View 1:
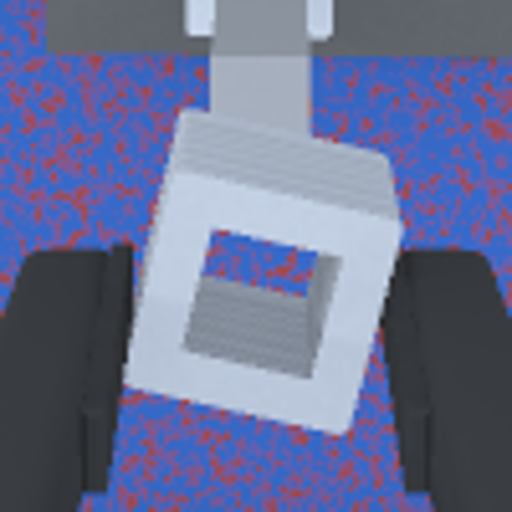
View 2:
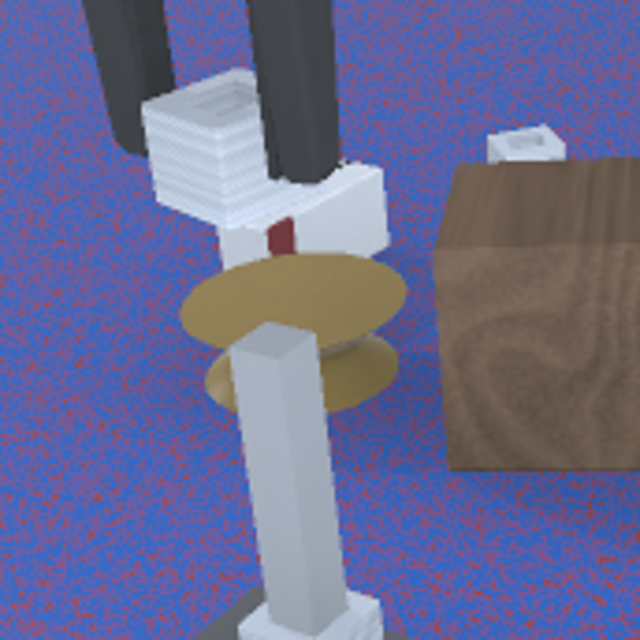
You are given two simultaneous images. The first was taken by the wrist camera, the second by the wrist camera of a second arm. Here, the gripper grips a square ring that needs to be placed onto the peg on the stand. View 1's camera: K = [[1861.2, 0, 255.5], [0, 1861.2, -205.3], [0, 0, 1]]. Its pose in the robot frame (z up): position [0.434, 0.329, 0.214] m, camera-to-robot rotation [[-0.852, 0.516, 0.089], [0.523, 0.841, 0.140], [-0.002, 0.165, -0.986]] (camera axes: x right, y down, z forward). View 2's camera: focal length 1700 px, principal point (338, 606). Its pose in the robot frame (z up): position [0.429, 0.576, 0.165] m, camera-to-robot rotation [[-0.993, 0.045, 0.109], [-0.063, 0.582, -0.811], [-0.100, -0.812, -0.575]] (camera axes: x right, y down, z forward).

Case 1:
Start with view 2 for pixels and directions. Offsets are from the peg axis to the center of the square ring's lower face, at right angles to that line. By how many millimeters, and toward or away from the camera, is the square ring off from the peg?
2 mm toward the camera.
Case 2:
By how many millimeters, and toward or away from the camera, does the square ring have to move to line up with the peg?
2 mm away from the camera.
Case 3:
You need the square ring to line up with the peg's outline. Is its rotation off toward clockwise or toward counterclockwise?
It's off toward clockwise.
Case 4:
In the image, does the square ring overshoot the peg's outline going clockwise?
Yes.
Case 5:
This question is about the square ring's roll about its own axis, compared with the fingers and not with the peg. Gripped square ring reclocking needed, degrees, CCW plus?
+13.7°
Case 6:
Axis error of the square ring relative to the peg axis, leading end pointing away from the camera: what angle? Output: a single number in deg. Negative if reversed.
+0.1
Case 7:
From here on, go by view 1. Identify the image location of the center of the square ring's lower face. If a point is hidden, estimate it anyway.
(261, 229)
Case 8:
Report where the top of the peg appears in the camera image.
(260, 104)
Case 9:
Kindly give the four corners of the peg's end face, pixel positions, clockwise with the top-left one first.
(210, 55), (310, 56), (309, 152), (210, 151)
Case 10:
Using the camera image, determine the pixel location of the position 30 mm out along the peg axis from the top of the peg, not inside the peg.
(260, 250)
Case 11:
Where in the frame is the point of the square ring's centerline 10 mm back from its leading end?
(261, 287)
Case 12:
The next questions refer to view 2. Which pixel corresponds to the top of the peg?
(272, 339)
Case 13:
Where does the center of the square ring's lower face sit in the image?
(241, 196)
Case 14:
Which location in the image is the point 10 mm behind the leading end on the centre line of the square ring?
(230, 118)
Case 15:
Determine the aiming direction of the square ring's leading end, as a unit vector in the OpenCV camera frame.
[0.10, 0.81, 0.58]
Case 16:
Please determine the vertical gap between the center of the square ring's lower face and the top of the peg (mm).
21
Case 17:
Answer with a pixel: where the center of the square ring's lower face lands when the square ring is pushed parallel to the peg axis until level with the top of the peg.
(262, 347)
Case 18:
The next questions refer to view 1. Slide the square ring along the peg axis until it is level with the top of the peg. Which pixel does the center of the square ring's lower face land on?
(261, 130)
